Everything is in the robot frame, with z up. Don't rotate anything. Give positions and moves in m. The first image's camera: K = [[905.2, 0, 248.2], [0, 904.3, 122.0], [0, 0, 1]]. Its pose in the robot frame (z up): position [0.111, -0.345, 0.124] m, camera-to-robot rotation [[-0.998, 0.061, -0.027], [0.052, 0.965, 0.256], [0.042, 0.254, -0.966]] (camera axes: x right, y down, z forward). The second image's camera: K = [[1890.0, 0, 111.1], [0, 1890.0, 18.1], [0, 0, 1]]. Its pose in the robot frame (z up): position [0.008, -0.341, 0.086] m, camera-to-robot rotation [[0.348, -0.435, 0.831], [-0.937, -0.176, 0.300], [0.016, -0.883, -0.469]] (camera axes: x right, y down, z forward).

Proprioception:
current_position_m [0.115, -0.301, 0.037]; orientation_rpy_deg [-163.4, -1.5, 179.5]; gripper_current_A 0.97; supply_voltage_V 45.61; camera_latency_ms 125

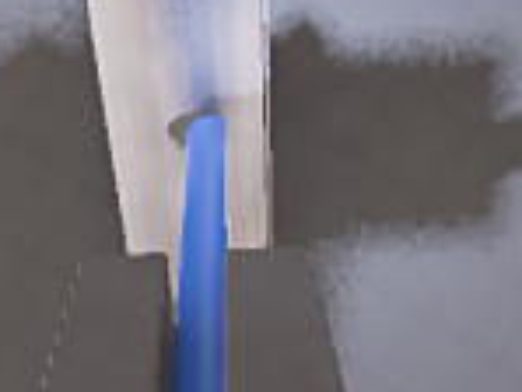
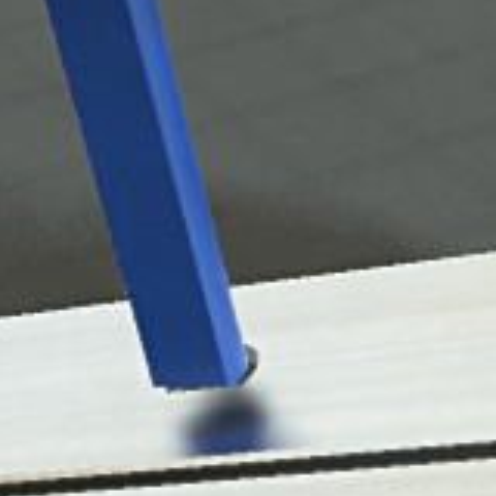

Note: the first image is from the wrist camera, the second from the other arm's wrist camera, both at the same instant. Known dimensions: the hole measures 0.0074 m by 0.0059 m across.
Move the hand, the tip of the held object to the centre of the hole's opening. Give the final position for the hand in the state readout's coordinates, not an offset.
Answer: [0.118, -0.301, 0.035]
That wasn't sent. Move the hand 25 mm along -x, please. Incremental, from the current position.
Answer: [-0.025, 0.000, 0.000]
